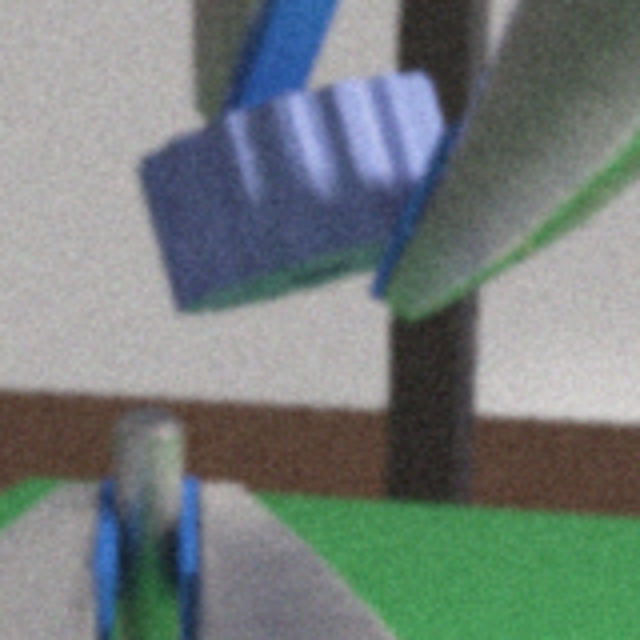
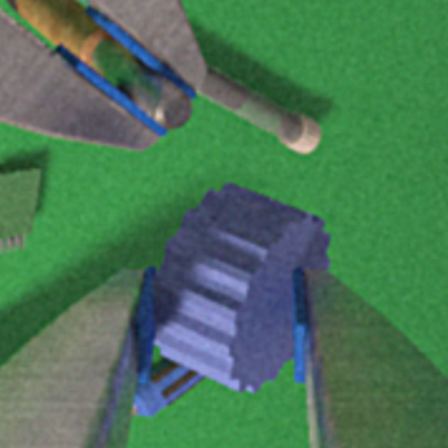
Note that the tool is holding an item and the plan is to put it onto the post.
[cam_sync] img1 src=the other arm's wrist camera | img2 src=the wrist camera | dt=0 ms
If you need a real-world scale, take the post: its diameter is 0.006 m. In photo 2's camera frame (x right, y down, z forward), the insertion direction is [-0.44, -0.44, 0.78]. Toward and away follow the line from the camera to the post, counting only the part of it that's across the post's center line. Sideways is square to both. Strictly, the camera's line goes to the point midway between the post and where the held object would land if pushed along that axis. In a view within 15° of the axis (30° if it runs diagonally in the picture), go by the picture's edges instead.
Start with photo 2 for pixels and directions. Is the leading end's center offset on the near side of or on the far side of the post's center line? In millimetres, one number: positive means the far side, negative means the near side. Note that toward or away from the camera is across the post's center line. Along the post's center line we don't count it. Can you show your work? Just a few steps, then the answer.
Photo 2: leading end at (203, 270), post at (176, 112)
Photo 1: leading end at (322, 272), post at (147, 417)
Let g be the gap along the axis, d the offset away from photo 2's camera, and s the offset downward in photo 2
s ≈ 14.9 mm
In photo 2 it looks 18.1 mm out along the axis: 0.53 g + 0.85 d - 0.06 s = 18.1
In photo 1 it looks 13.5 mm out along the axis: 0.92 g + 0.4 d - 0.04 s = 13.5
Solving: g = 7.7 mm, d = 17.6 mm
=> 17.6
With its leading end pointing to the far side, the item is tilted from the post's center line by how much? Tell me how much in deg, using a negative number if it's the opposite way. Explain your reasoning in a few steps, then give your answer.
If it were straight, the item would be seen about 38° from end-on
It's seen about 63° from end-on
Its rear end leans 63 - 38 = 25° to the far side, so its leading end points to the near side
=> -25
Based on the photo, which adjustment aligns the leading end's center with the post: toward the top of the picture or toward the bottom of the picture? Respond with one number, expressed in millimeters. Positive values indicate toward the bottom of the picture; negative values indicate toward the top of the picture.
-14.9
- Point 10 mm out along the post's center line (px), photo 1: (146, 310)
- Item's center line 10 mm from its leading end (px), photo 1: (293, 169)
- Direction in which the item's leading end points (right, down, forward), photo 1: [0.27, 0.96, 0.02]
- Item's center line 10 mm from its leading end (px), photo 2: (258, 294)
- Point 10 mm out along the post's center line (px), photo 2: (206, 136)
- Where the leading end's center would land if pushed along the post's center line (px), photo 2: (182, 249)
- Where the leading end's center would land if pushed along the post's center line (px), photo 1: (320, 348)
